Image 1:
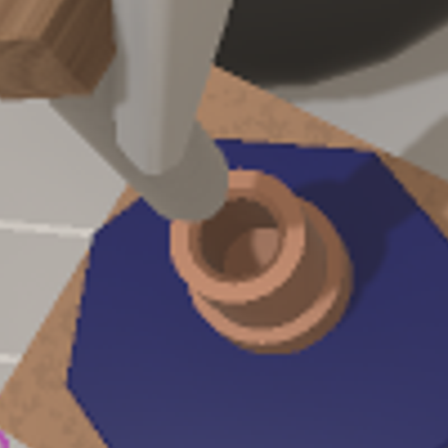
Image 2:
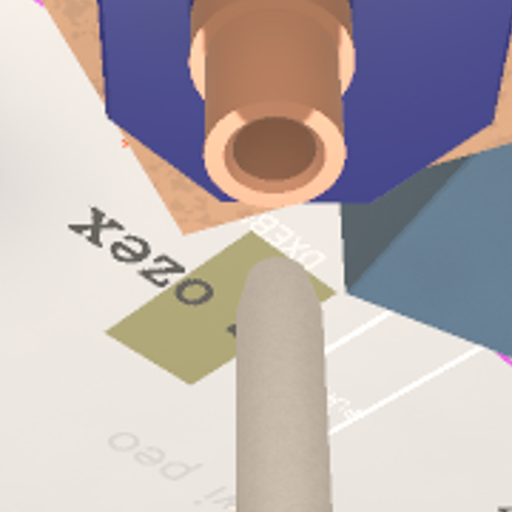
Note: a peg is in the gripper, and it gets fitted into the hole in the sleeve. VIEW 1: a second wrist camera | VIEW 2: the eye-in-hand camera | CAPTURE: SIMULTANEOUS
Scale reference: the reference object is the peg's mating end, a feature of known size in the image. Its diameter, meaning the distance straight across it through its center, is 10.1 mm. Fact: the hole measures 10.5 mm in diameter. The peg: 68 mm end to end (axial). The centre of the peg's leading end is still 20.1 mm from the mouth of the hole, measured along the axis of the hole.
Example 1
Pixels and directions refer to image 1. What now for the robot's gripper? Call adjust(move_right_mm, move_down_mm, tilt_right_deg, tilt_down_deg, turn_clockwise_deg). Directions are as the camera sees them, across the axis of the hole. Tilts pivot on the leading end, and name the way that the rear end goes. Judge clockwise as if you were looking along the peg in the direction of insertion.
adjust(0.1, -0.1, 0, 0, 0)
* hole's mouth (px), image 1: (236, 235)
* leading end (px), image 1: (197, 192)
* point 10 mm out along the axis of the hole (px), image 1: (218, 214)
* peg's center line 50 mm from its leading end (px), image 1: (64, 38)
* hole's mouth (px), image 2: (274, 156)
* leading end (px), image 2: (278, 277)
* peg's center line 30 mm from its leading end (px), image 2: (283, 488)
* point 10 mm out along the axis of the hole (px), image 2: (276, 214)
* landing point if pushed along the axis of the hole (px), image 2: (274, 157)
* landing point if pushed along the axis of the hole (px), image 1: (235, 235)
